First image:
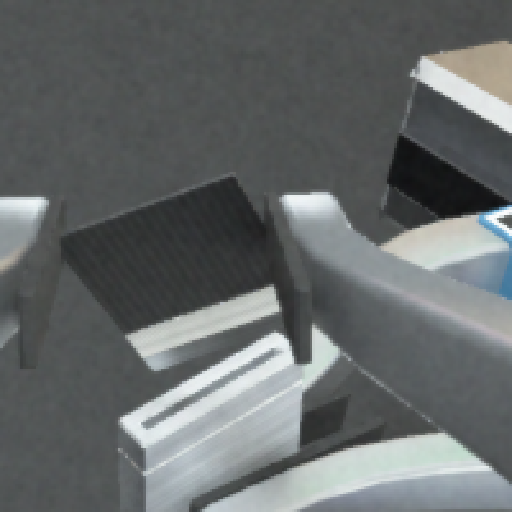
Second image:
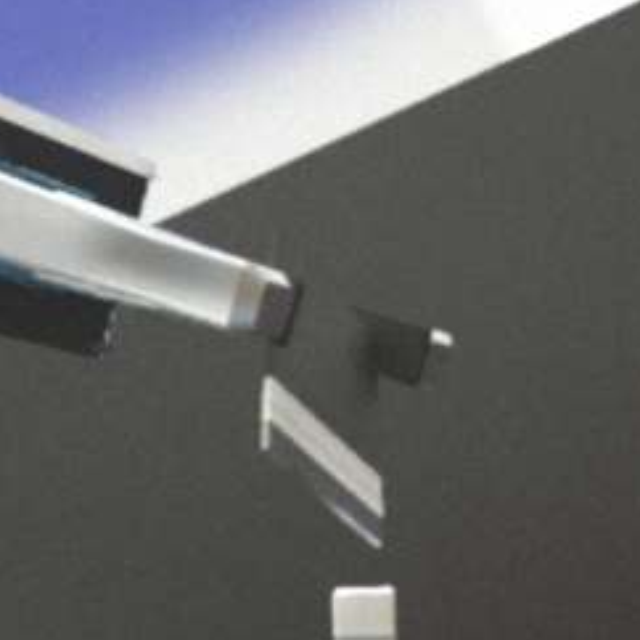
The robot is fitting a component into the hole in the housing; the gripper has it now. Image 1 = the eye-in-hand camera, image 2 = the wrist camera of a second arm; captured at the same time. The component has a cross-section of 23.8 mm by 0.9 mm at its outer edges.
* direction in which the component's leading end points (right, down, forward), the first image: [0.35, 0.61, 0.72]
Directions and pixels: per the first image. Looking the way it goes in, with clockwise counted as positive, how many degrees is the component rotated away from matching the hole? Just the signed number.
+32.6
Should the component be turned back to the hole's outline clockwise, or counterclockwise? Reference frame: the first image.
counterclockwise
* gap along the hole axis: 11.8 mm
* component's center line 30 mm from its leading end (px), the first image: (150,221)
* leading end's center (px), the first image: (233,341)
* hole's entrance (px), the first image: (213,385)
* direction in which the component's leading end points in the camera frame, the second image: [0.03, 0.87, -0.50]
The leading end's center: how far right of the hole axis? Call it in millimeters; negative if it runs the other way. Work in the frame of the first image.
2.7
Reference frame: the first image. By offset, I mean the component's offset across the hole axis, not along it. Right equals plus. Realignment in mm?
-2.7 mm
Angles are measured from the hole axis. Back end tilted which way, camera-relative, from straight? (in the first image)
Toward the camera.
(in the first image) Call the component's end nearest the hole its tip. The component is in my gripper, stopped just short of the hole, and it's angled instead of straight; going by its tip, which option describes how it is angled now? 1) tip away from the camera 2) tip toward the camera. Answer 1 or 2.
1
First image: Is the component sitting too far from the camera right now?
No
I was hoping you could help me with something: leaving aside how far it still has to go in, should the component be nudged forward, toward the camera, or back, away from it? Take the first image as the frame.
back
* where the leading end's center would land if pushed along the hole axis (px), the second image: (326,599)
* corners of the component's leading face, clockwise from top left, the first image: (153,365), (314,311), (315,317), (154,371)
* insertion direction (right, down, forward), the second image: [0.02, 1.00, -0.06]
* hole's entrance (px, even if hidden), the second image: (364,598)
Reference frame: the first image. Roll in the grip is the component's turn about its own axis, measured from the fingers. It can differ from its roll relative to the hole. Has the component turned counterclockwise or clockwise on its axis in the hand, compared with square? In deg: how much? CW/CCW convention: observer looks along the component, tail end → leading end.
counterclockwise, 7.1°
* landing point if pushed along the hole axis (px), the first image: (232,403)
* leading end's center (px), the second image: (325,499)
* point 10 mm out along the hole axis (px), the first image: (214,333)
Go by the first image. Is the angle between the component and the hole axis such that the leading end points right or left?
right
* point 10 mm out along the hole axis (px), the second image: (363,513)
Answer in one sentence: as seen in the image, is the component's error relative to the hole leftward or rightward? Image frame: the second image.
Its error is leftward.
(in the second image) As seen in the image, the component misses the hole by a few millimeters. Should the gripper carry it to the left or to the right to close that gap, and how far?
To the right, 4.5 mm
